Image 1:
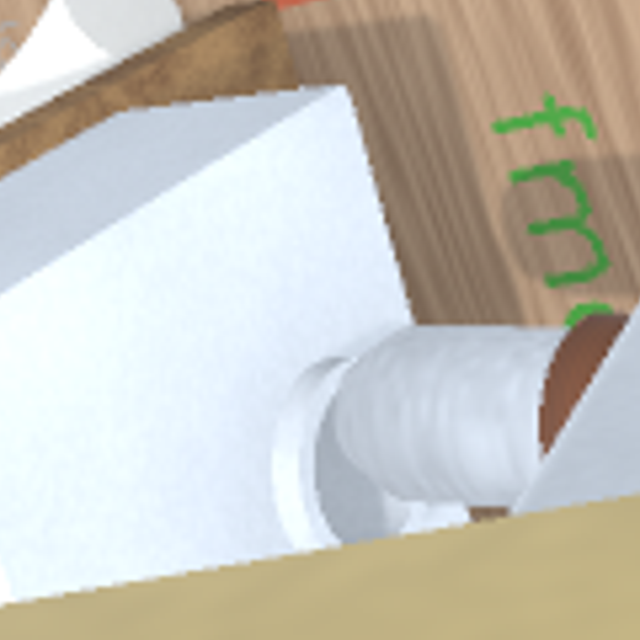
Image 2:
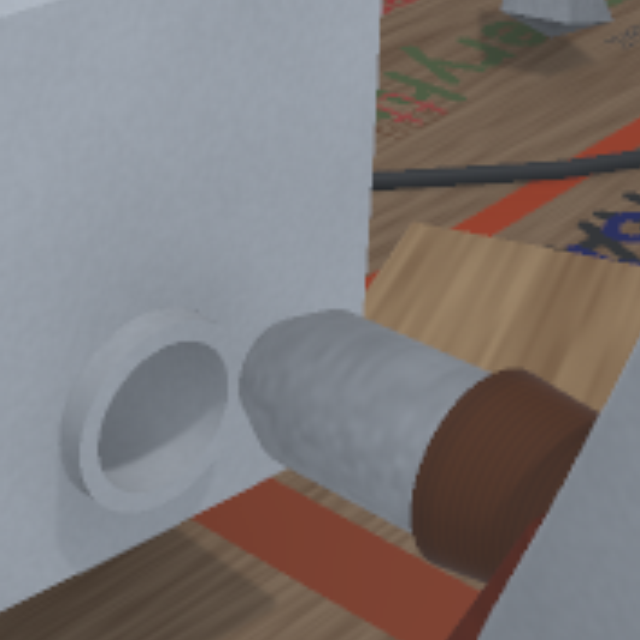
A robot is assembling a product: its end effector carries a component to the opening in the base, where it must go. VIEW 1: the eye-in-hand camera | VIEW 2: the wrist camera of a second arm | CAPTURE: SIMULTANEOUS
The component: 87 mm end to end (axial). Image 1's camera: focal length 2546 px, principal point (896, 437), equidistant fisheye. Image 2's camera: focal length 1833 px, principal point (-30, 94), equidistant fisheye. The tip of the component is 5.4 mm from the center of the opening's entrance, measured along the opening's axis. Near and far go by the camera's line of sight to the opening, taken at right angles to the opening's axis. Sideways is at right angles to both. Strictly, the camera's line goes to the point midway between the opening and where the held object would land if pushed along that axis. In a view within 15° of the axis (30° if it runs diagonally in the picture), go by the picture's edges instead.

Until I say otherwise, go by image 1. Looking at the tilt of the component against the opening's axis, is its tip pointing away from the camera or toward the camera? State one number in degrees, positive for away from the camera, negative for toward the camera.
5
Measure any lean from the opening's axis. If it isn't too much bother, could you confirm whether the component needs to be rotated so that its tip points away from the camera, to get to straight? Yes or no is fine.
No
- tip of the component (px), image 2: (280, 370)
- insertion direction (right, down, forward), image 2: [-0.57, -0.31, 0.76]
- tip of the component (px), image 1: (372, 412)
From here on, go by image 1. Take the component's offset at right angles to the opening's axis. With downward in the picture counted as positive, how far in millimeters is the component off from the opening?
-3.8 mm
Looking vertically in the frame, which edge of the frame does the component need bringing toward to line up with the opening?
The bottom edge
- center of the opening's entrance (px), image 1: (367, 467)
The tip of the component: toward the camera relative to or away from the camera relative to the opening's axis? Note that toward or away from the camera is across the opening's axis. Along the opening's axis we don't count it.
toward
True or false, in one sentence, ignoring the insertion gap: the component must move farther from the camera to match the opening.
True, it must move farther from the camera.
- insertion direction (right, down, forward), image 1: [-0.91, 0.02, 0.42]
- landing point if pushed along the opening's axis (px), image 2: (229, 340)
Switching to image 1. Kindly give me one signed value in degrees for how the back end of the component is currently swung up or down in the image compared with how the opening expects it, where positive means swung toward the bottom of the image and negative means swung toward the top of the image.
+3°
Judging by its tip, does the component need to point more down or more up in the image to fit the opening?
down
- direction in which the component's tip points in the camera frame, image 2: [-0.55, -0.22, 0.80]
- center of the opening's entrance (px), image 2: (164, 418)
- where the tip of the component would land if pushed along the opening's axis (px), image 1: (309, 413)
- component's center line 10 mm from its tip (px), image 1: (487, 416)
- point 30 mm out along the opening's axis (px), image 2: (469, 619)
